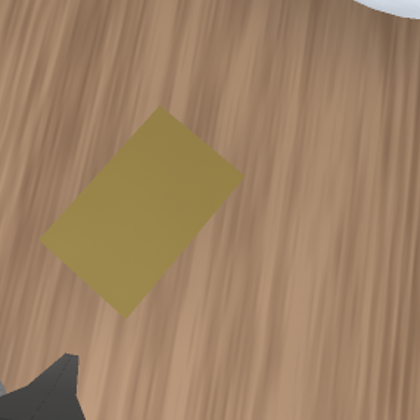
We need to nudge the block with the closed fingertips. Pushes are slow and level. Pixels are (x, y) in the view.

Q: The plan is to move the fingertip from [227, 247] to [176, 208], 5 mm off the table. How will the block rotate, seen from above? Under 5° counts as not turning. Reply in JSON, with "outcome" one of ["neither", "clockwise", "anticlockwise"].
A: {"outcome": "anticlockwise"}

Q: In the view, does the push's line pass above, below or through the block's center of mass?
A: Above it

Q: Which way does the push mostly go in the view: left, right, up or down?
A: left
